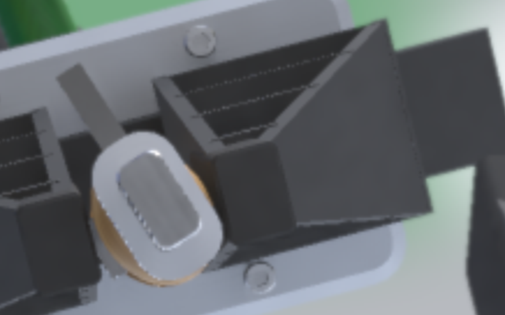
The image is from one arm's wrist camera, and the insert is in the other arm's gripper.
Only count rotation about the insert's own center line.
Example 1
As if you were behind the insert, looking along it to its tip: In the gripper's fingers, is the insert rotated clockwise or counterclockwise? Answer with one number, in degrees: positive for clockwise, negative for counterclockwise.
18

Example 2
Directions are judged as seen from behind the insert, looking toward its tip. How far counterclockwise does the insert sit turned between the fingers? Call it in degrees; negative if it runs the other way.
-18

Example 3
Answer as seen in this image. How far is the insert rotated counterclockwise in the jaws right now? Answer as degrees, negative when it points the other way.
18

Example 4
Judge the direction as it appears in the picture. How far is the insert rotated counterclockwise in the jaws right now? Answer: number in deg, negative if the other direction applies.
18
